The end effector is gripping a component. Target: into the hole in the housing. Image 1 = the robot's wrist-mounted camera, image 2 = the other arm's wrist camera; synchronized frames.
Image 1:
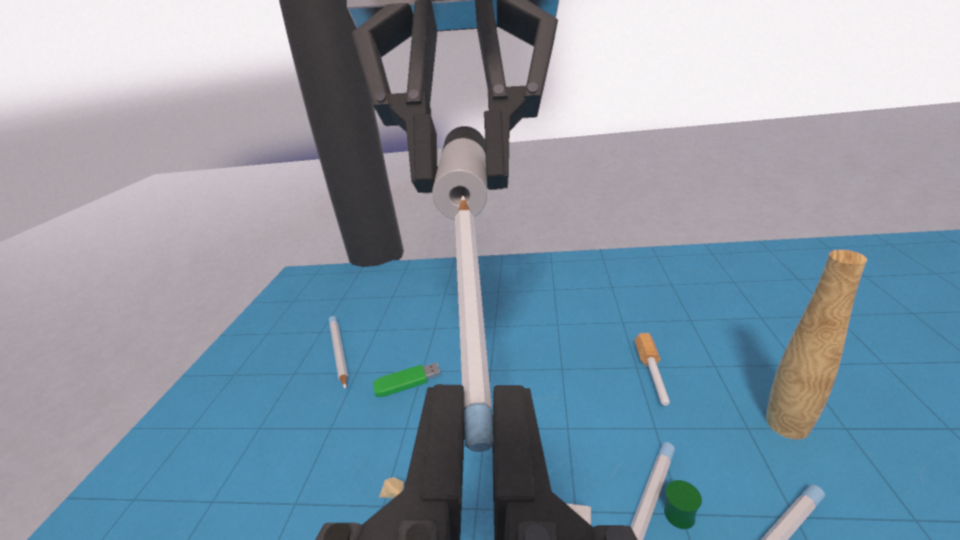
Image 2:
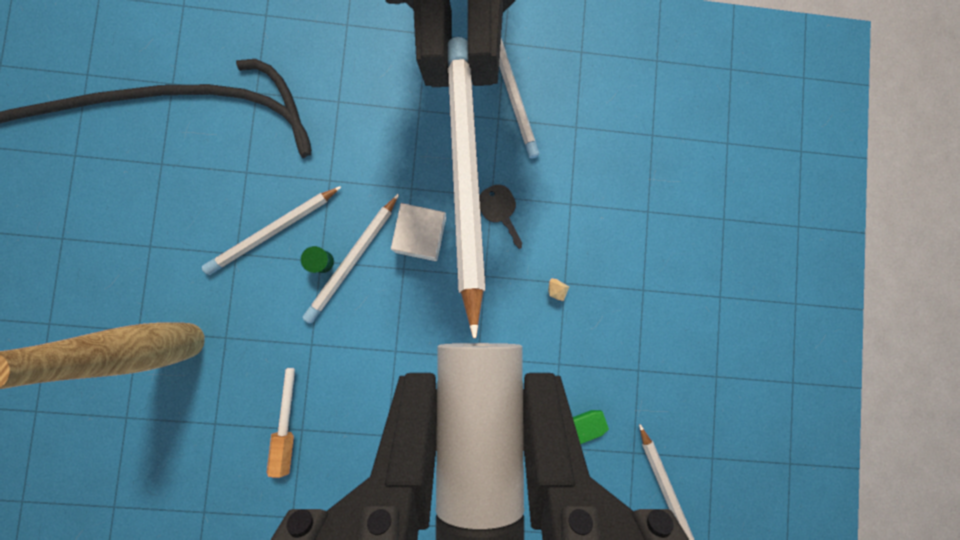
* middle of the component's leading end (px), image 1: (463, 196)
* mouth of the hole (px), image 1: (459, 196)
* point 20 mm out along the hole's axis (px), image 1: (457, 217)
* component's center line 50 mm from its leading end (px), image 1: (468, 283)
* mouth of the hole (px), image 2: (479, 345)
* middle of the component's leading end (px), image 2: (474, 337)
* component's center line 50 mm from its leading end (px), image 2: (465, 181)
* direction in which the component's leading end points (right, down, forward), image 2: [0.06, 0.94, -0.33]
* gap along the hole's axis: 0.20 cm
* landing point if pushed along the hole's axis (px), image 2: (474, 345)
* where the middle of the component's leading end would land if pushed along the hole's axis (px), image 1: (463, 195)
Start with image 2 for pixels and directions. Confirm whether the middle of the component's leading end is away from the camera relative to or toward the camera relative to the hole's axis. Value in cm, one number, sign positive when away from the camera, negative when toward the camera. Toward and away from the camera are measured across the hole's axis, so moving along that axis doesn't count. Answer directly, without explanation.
-0.05
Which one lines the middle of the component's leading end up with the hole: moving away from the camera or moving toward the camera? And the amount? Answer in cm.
away, 0.05 cm
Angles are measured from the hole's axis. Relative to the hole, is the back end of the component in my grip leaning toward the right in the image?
No
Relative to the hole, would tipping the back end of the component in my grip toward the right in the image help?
Yes
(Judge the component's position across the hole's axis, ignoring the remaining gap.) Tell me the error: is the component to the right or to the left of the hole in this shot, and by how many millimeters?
To the left, 1.5 millimeters
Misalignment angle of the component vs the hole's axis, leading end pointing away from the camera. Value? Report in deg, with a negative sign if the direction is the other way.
-12
